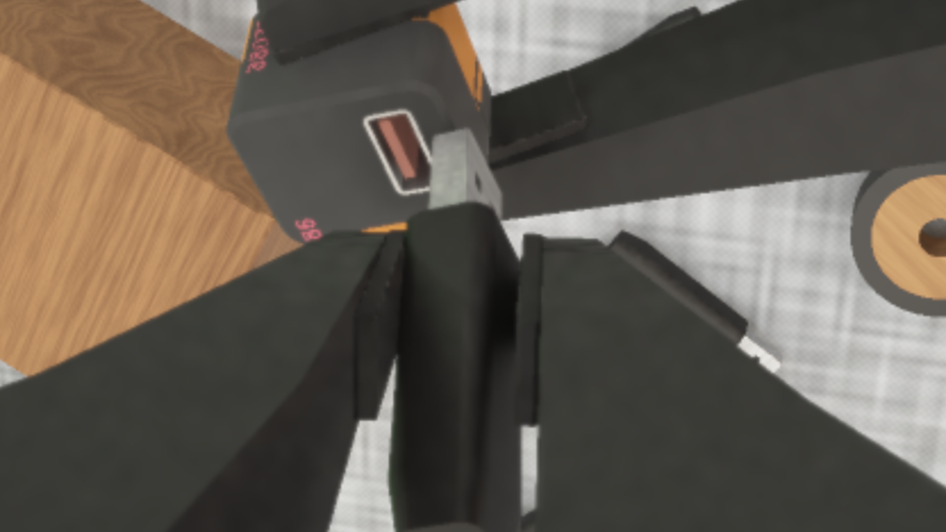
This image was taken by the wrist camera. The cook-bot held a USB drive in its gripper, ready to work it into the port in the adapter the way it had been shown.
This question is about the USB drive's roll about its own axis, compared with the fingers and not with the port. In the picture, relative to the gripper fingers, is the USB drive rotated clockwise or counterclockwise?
It's rotated counterclockwise.
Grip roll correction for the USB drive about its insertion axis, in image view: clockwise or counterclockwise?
clockwise
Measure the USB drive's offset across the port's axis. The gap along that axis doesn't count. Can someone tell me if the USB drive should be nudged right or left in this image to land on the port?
It should be nudged left.
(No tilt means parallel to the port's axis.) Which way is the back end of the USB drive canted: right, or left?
It's canted right.
